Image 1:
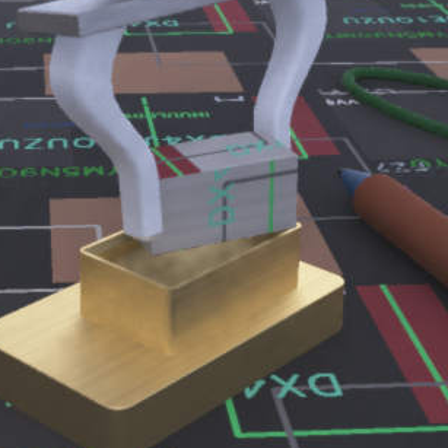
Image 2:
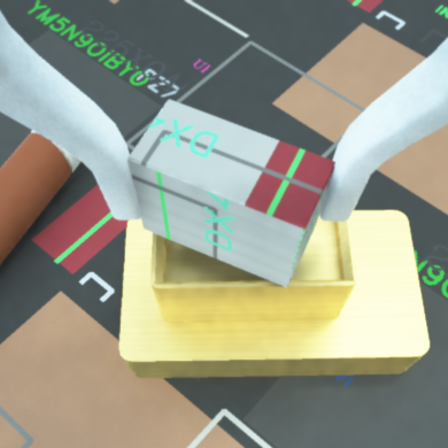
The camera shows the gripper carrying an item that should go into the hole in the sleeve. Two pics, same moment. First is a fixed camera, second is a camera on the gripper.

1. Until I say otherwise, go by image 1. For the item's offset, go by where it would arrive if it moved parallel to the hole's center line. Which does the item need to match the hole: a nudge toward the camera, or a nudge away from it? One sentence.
It needs a nudge toward the camera.
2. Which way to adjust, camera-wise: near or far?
Near.
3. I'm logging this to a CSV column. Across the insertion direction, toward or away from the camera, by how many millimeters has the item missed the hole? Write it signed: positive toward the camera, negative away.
-5
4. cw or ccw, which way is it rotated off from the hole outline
cw
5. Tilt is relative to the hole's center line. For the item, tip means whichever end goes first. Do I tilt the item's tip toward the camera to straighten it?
Yes.
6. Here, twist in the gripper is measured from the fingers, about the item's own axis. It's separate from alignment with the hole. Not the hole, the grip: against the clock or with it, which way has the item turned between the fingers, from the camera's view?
with
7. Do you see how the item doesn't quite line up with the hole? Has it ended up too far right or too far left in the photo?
It's ended up too far right.
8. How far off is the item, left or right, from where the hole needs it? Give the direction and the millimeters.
5 mm right
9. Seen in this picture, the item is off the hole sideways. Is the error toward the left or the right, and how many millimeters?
Toward the right, 5 mm
